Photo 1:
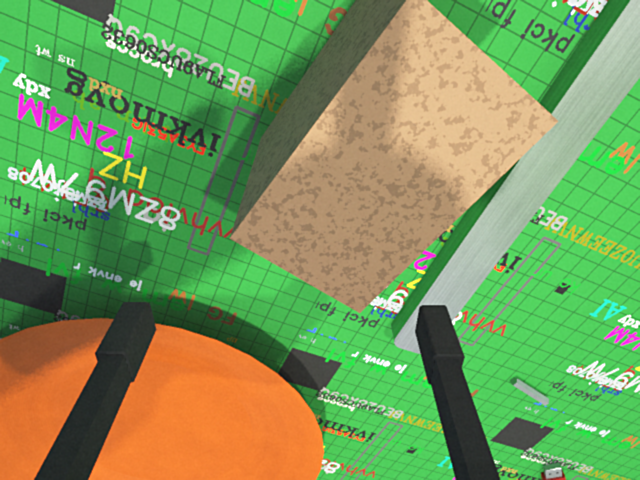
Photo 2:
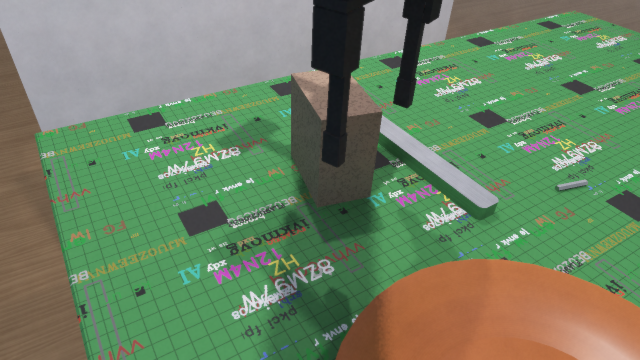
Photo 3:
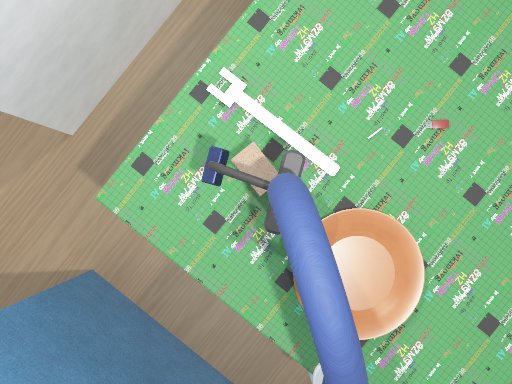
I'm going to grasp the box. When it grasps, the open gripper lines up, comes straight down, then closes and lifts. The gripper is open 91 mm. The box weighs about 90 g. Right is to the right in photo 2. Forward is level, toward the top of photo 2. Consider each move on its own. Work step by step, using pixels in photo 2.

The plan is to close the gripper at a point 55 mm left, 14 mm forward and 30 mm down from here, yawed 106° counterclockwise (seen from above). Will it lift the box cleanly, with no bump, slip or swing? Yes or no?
Open fingertips: (246, 137) and (351, 162)
Their height above the table: 55 mm
Way in: clear.
The fingers overlap it by 32 mm from their tips.
They meet a corner or a slope.
That's too steep for friction to hold.
Answer: No

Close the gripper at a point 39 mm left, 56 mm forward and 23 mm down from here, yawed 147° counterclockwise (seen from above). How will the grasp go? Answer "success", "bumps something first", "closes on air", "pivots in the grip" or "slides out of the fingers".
Open fingertips: (267, 124) and (364, 107)
Their height above the table: 62 mm
Way in: clear.
The fingers overlap it by 25 mm from their tips.
Width at the pads: 50 mm
Once gripped, the pads press on it head-on.
Weight: about 90 g
Center of mass: (331, 135), 7 mm horizontally from the middle of where it's gripped
The pads can hold that.
Answer: success

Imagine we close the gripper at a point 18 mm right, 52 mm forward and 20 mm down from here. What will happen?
Open fingertips: (356, 140) and (408, 97)
Their height above the table: 65 mm
Way in: a finger hits the box at (351, 113).
Answer: A finger hits the box on the way in.

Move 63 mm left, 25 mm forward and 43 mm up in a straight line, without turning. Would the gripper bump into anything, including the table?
Path of the gripper's tip: (371, 129) to (287, 57)
Height above the table: 85 mm to 128 mm
Nothing is in the way.
Answer: No.

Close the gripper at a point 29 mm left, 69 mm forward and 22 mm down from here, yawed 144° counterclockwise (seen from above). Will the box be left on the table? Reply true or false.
Open fingertips: (279, 114) and (375, 101)
Their height above the table: 64 mm
Way in: clear.
The fingers overlap it by 24 mm from their tips.
Width at the pads: 50 mm
Once gripped, the pads press on it head-on.
Weight: about 90 g
Center of mass: (331, 135), 15 mm horizontally from the middle of where it's gripped
The pads can hold that.
Answer: false

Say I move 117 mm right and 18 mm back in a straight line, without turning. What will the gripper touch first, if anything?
Path of the gripper's tip: (371, 129) to (535, 149)
Height above the table: 85 mm to 85 mm
Nothing is in the way.
Answer: Nothing

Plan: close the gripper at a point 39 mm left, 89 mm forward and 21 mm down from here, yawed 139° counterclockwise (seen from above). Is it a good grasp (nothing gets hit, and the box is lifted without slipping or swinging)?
Open fingertips: (268, 99) and (364, 91)
Their height above the table: 64 mm
Way in: clear.
The fingers overlap it by 24 mm from their tips.
Width at the pads: 50 mm
Once gripped, the pads press on it head-on.
Weight: about 90 g
Center of mass: (331, 135), 39 mm horizontally from the middle of where it's gripped
The pads can hold that.
Answer: Yes.

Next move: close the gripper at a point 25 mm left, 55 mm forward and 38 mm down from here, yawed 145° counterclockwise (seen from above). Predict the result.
Open fingertips: (283, 139) and (379, 124)
Their height above the table: 47 mm
Way in: clear.
The fingers overlap it by 41 mm from their tips.
Width at the pads: 49 mm
Once gripped, the pads press on it head-on.
Weight: about 90 g
Center of mass: (331, 135), 2 mm horizontally from the middle of where it's gripped
The pads can hold that.
Answer: It's held firmly, and lifts cleanly.
